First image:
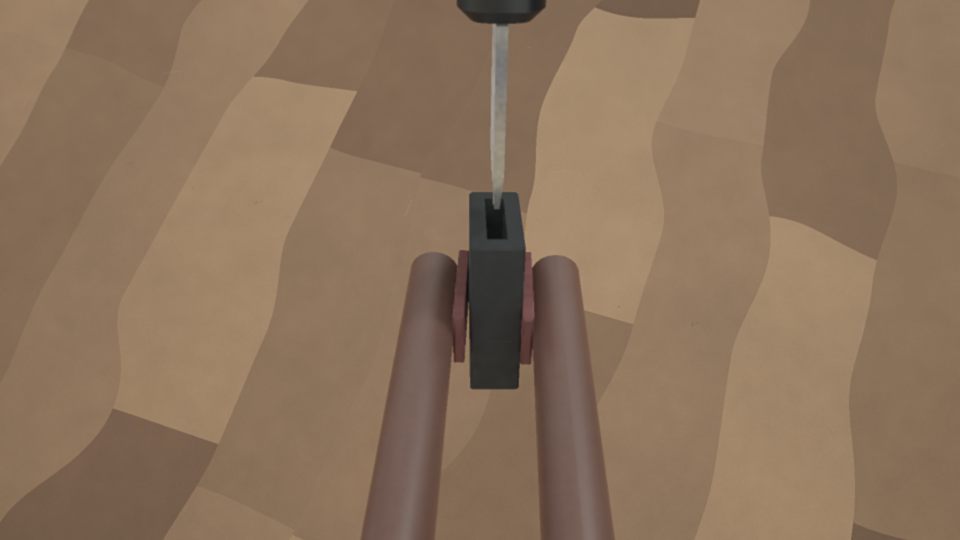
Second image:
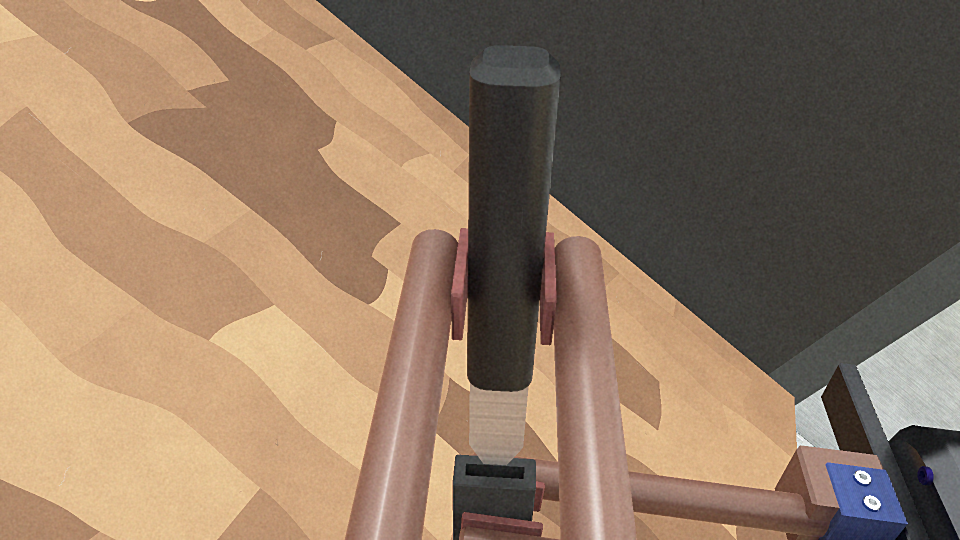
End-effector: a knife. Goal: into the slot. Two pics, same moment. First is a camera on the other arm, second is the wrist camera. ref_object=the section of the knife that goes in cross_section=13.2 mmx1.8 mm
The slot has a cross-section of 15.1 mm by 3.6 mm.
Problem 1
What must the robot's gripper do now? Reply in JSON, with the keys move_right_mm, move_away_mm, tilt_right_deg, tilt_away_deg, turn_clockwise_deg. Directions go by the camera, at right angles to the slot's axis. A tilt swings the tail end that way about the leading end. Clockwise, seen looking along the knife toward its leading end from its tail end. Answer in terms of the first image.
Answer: {"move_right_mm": 0.0, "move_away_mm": 0.0, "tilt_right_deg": 0, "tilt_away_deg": 0, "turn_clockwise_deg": 0}
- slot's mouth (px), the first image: [495, 217]
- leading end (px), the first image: [496, 201]
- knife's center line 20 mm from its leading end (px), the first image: [498, 92]
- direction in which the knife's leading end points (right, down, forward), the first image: [0.00, 0.82, 0.57]
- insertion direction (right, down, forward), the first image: [0.00, 0.82, 0.57]
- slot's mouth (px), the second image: [494, 471]
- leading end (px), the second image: [495, 463]
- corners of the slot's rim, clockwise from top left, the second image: [465, 463], [524, 467], [524, 479], [464, 475]
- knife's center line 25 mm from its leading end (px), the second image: [498, 396]
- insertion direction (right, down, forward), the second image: [-0.01, 0.78, 0.63]
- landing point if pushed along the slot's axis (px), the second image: [494, 471]
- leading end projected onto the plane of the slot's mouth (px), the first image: [495, 217]
